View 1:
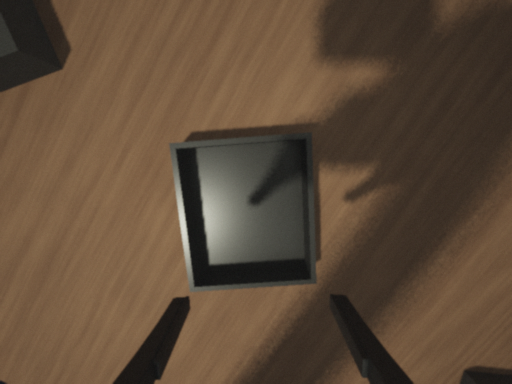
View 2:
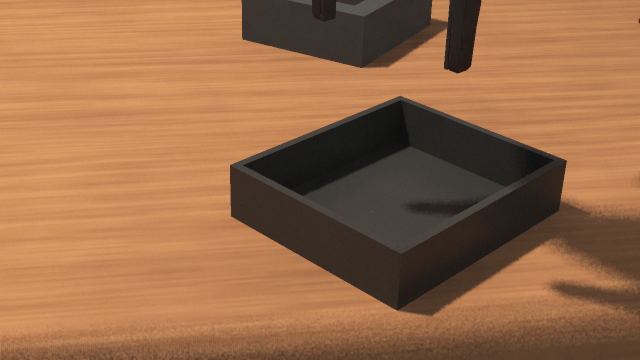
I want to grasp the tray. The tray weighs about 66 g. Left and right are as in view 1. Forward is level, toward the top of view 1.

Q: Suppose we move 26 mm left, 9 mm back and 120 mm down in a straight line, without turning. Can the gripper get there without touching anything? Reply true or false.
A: false
